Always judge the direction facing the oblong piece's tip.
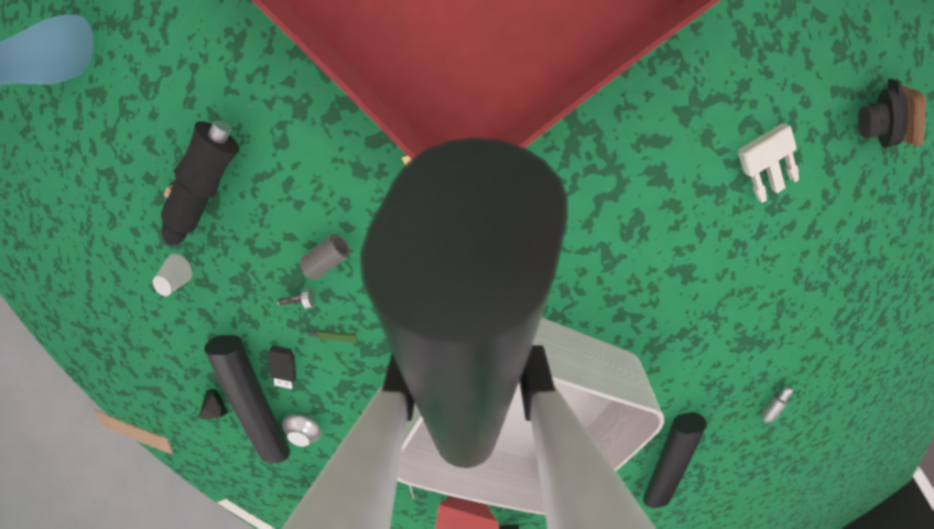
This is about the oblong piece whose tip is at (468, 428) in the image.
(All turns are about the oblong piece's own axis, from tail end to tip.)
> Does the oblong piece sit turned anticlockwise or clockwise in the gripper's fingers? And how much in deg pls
17° anticlockwise
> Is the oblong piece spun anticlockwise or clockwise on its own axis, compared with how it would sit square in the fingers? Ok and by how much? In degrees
17° anticlockwise
